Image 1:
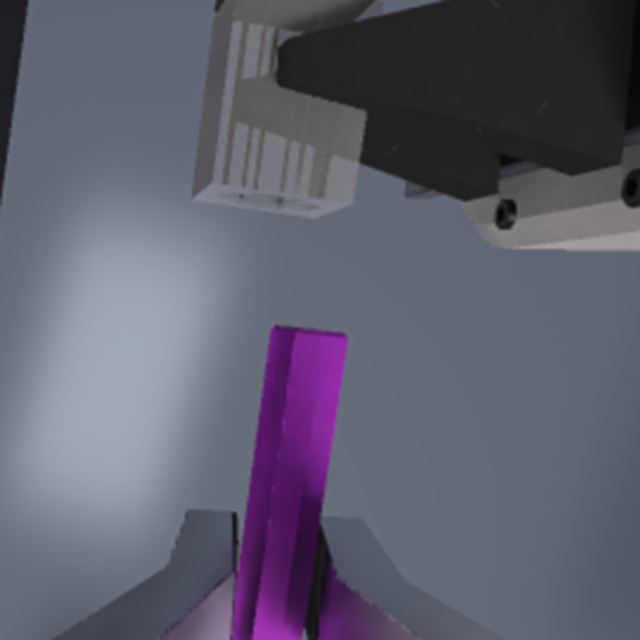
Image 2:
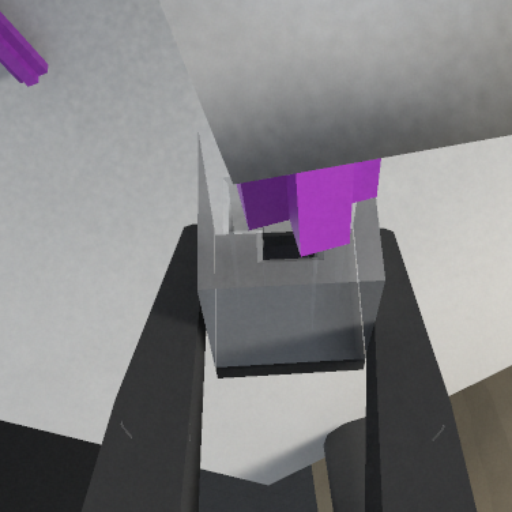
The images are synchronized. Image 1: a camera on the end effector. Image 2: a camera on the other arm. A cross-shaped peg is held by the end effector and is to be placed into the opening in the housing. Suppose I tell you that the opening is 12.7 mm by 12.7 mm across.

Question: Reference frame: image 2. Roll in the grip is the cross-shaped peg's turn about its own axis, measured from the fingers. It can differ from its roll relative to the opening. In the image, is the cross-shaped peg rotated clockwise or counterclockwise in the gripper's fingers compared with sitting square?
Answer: counterclockwise
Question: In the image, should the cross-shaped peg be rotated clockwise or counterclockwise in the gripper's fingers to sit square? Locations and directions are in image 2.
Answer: clockwise
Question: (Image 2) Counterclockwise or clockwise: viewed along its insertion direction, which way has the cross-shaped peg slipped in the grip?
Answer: It has slipped counterclockwise in the grip.
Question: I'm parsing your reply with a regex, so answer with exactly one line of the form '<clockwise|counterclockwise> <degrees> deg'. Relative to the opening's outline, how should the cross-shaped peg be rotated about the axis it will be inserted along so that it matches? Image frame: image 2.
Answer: clockwise 12 deg
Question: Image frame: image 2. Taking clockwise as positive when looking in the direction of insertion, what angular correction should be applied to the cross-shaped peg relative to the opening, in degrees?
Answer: 12°
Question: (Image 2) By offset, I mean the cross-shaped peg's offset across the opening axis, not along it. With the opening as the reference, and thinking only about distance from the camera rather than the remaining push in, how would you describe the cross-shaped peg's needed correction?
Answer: Further from the camera
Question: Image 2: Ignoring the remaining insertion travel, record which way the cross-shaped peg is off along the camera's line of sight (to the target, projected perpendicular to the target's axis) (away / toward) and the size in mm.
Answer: Toward, 8 mm
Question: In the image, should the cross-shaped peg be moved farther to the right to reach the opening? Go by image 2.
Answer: No
